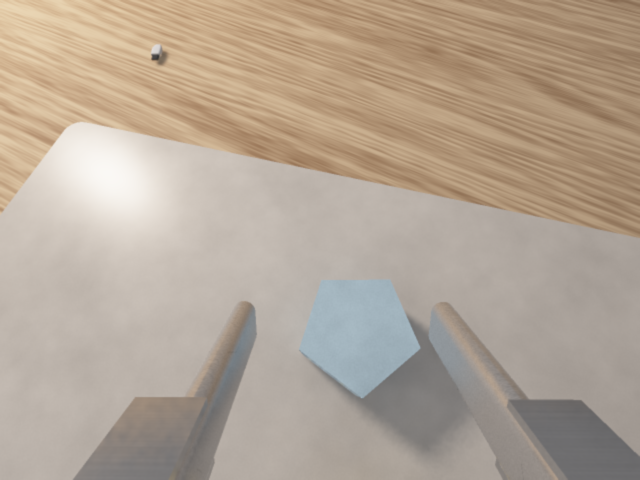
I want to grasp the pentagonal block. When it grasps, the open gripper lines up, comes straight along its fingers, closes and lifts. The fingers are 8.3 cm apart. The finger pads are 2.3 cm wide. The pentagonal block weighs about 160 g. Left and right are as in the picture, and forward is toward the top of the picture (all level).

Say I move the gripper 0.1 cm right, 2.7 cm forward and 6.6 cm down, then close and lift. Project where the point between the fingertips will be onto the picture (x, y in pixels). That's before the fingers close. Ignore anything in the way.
[337, 297]

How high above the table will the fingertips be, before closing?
3.6 cm

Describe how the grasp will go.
A finger hits the pentagonal block on the way in.

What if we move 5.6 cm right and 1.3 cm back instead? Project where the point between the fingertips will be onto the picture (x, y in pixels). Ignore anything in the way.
[463, 348]

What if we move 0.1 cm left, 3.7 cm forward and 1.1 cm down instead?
[338, 257]

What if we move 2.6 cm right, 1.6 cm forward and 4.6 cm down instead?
[378, 307]

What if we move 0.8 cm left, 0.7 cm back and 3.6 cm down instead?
[325, 344]
